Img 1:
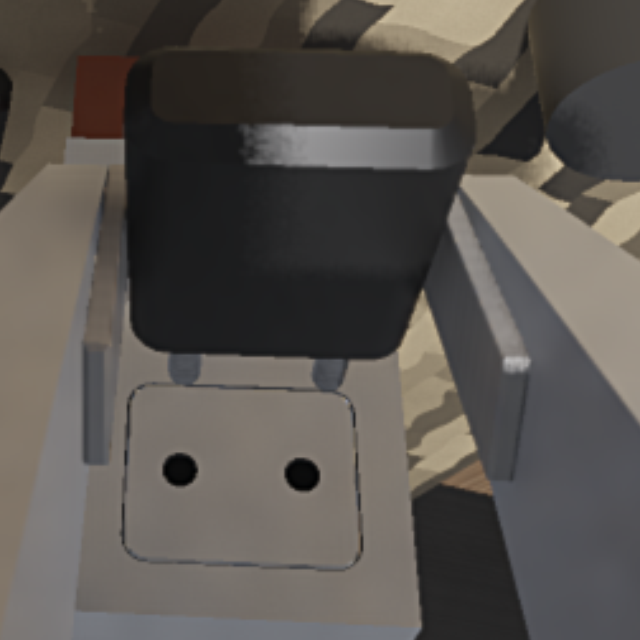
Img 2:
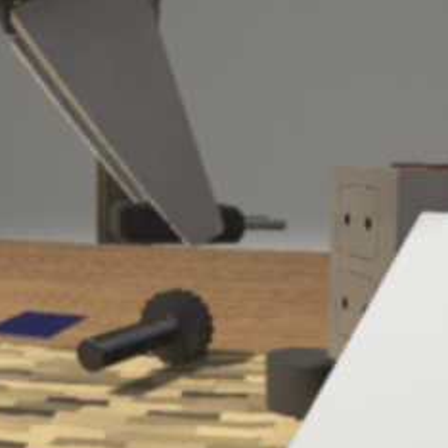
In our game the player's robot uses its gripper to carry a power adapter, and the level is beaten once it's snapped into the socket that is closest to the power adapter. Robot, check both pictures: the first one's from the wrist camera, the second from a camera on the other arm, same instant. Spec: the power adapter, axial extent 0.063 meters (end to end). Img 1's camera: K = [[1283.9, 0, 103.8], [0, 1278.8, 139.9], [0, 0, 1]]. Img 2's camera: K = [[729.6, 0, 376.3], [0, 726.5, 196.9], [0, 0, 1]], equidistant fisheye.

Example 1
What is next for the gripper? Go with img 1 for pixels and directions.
It's lined up and straight, so guide it straight in.
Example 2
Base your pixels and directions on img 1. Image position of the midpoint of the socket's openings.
(240, 472)
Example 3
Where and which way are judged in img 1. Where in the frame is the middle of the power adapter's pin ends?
(255, 374)
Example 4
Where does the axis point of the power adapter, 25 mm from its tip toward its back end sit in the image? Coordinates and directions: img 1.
(269, 285)
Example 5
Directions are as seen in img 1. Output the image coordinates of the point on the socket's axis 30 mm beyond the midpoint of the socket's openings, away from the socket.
(252, 391)
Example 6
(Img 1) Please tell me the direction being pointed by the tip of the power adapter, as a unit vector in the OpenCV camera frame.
[0.03, 0.57, 0.82]
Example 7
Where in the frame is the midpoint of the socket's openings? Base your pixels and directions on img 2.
(357, 221)
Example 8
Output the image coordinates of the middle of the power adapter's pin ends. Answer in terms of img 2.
(276, 222)
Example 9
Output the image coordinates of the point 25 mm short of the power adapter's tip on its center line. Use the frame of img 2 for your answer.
(214, 222)
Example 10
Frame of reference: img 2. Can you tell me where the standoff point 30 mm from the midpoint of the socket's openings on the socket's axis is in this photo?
(289, 222)
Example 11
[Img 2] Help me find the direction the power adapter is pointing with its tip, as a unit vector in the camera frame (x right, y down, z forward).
[0.88, 0.01, 0.47]
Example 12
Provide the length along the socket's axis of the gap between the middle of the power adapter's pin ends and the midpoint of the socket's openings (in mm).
35.3 mm
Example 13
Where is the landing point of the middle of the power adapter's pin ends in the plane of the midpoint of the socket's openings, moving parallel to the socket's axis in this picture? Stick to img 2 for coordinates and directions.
(357, 221)
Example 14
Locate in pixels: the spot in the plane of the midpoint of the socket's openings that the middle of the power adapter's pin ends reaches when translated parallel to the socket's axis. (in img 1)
(241, 472)
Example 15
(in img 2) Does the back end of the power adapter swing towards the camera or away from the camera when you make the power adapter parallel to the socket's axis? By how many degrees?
0 deg
